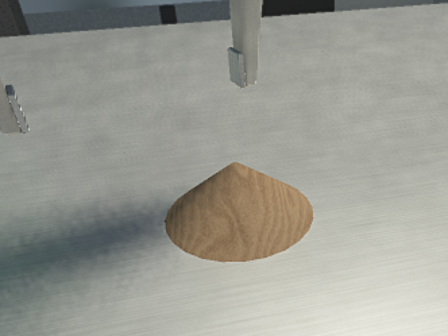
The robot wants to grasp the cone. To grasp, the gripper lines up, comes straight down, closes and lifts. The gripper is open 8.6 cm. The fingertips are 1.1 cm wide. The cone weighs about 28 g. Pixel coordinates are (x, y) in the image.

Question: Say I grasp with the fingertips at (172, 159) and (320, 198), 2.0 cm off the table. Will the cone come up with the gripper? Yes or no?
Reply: No
